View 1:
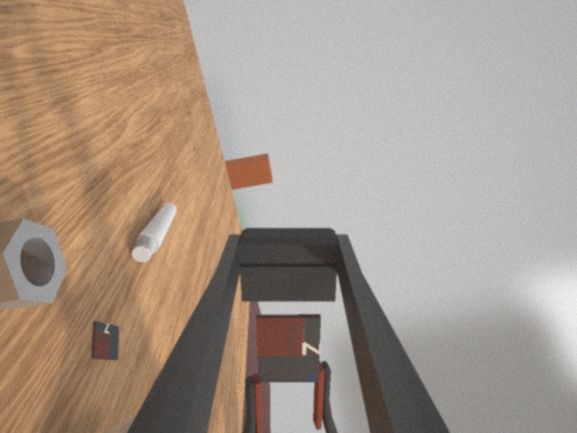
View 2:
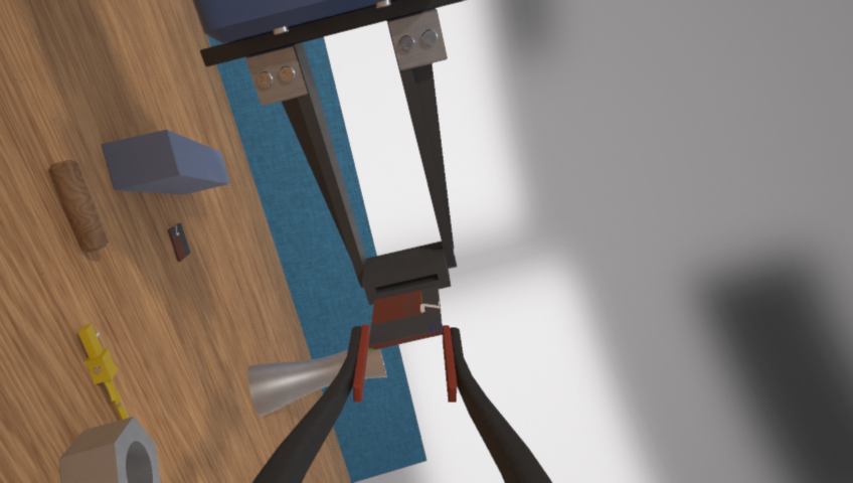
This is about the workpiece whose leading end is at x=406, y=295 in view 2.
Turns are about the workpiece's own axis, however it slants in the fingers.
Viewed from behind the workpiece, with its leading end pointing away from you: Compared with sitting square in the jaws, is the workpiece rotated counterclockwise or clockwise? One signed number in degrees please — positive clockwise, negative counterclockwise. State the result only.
-15
